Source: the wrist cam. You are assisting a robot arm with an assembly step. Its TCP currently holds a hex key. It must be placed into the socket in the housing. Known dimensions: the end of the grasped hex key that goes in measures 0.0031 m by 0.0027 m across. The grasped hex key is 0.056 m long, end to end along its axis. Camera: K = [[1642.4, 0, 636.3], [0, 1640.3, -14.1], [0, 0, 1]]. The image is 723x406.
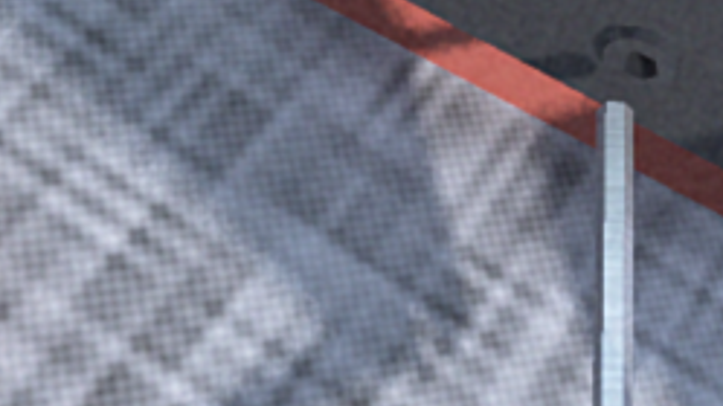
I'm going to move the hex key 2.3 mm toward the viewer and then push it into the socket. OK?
No. Tilt the hex key's tail end 19.7° to the left and 2.4° toward the viewer, pivoting on its leading end. Turn it 20.2° clockwise, as seen from its tail end. Then make that move, and push it straight in.
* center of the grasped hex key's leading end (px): (615, 108)
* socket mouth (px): (638, 65)
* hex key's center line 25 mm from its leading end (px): (612, 385)
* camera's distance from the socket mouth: 14.2 cm
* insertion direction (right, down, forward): [0.32, -0.69, 0.65]
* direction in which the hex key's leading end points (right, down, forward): [0.00, -0.81, 0.59]
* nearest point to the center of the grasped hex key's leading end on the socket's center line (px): (625, 95)
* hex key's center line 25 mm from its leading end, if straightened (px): (507, 351)
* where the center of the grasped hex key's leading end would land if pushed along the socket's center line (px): (628, 78)
